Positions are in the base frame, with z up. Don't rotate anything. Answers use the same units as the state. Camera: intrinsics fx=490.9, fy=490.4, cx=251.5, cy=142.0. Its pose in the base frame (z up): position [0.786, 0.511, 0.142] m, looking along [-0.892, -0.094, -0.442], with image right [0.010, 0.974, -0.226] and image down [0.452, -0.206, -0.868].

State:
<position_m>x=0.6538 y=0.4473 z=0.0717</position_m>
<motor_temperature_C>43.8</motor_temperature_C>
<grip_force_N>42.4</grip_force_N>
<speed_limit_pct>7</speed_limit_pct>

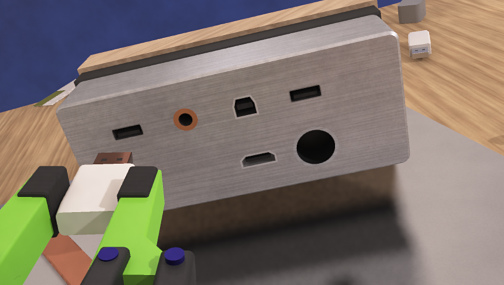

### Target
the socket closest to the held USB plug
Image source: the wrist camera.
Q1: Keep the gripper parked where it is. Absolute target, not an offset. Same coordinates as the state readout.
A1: x=0.6538 y=0.4473 z=0.0717
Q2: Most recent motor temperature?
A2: 43.8 C
